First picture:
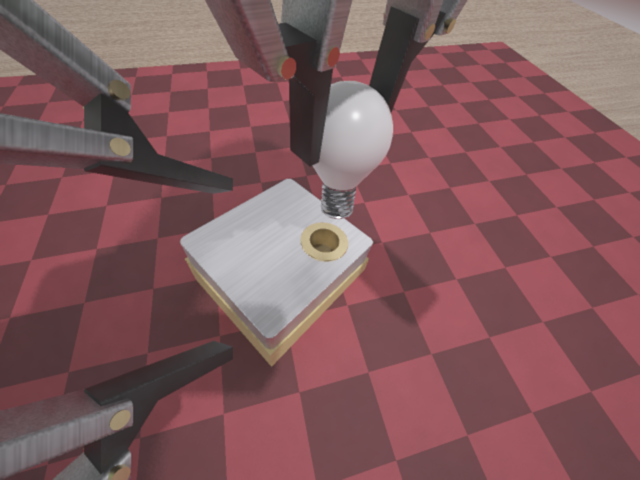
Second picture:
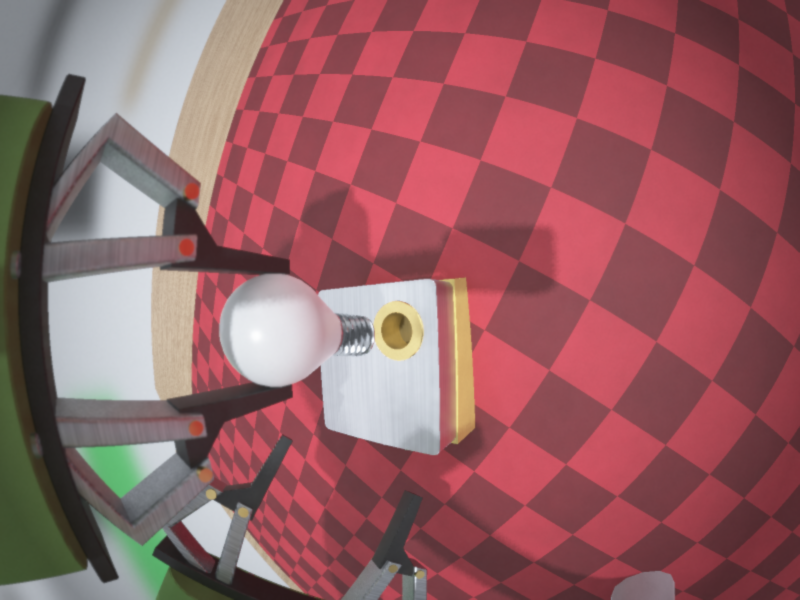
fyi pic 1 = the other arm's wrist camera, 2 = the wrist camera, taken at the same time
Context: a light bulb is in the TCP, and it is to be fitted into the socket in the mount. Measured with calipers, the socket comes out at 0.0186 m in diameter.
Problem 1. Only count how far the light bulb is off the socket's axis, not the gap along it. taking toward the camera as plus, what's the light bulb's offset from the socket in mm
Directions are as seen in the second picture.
+3.1 mm

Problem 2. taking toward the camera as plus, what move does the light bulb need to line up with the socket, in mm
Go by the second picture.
-3.1 mm

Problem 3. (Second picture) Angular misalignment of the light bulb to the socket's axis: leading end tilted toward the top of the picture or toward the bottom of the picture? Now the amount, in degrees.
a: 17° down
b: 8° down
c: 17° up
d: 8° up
b

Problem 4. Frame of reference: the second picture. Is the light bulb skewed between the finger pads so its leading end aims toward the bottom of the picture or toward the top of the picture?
down

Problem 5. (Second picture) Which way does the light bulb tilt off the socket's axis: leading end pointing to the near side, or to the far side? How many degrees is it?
near side, 10°

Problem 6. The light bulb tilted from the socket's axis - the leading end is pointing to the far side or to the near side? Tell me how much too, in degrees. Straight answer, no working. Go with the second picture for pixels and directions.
near side, 10°
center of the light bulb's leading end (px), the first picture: [336, 210]
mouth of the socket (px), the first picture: [324, 240]
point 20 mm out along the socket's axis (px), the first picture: [329, 218]
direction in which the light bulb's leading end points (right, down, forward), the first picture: [-0.07, 0.75, 0.65]
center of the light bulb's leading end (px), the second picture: [362, 336]
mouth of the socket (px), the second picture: [396, 330]
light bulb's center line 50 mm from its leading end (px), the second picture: [244, 327]
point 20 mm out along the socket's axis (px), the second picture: [370, 333]
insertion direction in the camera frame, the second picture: [0.57, 0.02, 0.82]
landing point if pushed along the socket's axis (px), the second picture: [401, 331]
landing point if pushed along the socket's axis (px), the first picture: [328, 243]

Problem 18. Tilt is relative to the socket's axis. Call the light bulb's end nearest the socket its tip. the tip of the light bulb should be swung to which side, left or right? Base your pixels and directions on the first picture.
left
